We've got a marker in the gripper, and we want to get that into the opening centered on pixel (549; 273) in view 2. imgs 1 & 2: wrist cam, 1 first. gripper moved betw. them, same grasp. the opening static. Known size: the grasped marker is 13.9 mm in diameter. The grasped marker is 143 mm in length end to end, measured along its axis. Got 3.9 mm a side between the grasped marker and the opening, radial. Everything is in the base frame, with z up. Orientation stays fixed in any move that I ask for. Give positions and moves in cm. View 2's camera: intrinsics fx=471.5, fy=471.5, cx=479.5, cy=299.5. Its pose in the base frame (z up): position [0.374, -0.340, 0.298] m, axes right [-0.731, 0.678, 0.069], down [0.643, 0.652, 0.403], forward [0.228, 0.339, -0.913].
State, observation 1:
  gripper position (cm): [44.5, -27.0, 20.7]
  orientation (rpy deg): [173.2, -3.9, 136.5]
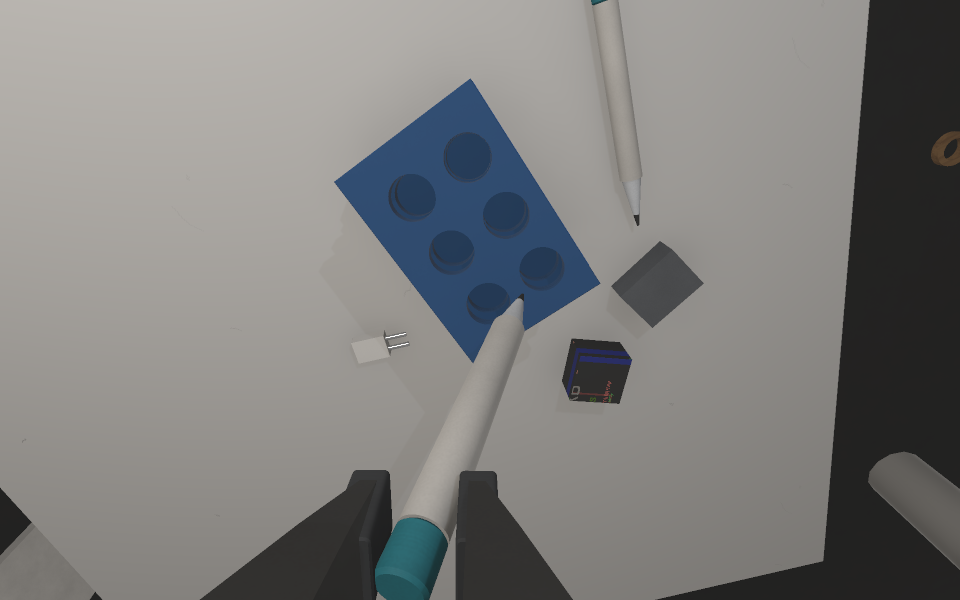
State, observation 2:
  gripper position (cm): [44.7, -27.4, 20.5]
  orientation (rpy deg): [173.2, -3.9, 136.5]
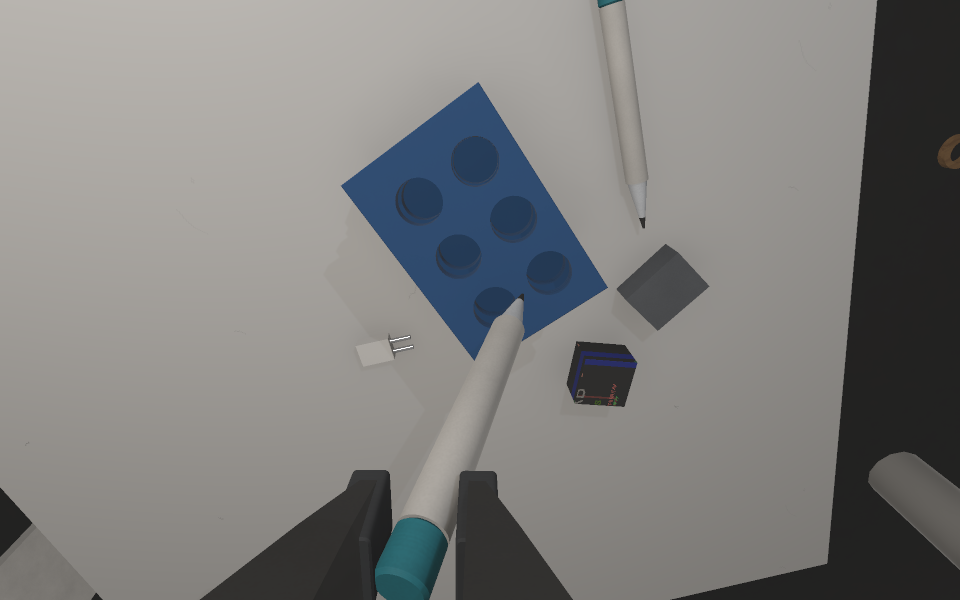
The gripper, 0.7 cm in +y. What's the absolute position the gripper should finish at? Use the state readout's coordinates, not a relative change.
[44.7, -26.7, 20.5]
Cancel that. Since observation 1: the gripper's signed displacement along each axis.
[0.2, -0.4, -0.2]
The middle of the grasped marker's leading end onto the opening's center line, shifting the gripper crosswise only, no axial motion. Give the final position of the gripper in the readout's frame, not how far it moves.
[43.1, -27.2, 20.5]
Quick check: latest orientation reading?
[173.2, -3.9, 136.5]
